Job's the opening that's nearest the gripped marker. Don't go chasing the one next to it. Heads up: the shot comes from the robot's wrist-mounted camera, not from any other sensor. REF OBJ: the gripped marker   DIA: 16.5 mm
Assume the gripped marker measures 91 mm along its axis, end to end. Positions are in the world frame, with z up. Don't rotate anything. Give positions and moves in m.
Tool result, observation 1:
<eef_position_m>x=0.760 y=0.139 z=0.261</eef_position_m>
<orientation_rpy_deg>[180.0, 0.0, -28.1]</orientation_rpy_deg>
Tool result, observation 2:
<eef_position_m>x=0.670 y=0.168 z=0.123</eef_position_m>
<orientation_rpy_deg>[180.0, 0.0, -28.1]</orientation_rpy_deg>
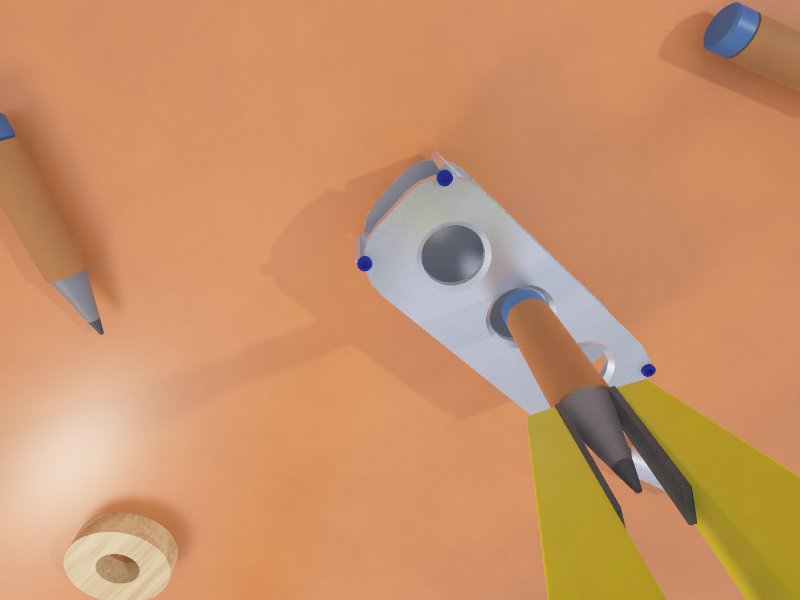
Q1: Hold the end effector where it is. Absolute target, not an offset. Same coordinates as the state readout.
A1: x=0.670 y=0.168 z=0.123
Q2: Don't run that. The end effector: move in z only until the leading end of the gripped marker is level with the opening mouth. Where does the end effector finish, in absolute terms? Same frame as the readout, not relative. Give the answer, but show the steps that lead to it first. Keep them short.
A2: Now at x=0.670 y=0.168 z=0.123
Move by x=0.000 y=0.000 z=-0.002
x: 0.670 + 0.000 = 0.670
y: 0.168 + 0.000 = 0.168
z: 0.123 - 0.002 = 0.121
=> x=0.670 y=0.168 z=0.121
